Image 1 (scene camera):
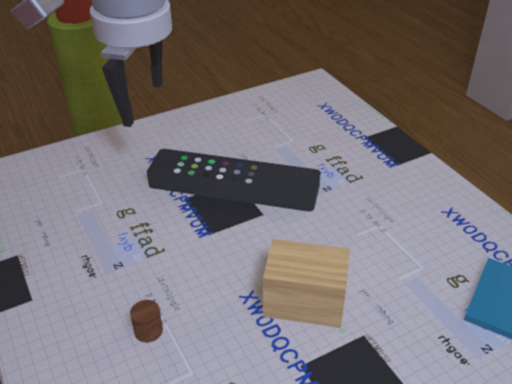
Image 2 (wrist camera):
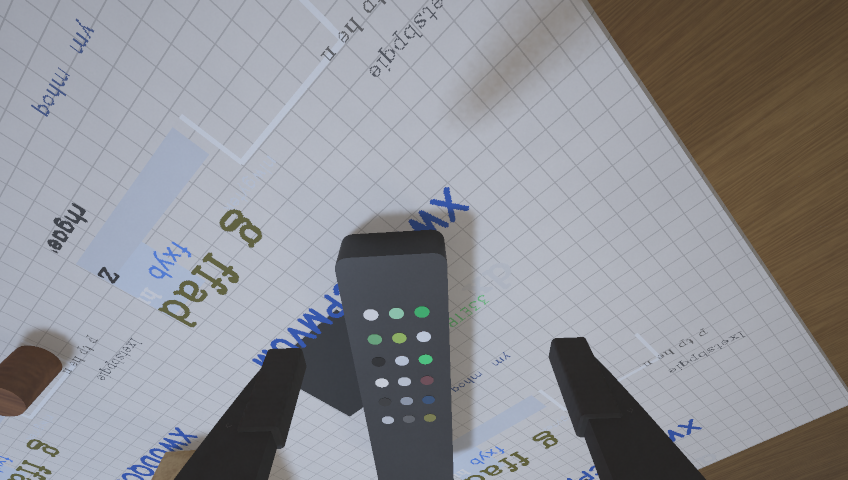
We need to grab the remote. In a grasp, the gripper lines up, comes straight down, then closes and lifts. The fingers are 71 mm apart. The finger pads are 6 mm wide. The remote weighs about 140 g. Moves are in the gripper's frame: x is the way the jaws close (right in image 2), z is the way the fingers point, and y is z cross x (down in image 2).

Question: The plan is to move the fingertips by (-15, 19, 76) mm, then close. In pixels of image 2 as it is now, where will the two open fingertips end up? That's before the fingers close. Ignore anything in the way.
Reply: (315, 262) and (466, 256)

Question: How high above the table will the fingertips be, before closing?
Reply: 6 mm

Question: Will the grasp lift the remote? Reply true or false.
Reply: true
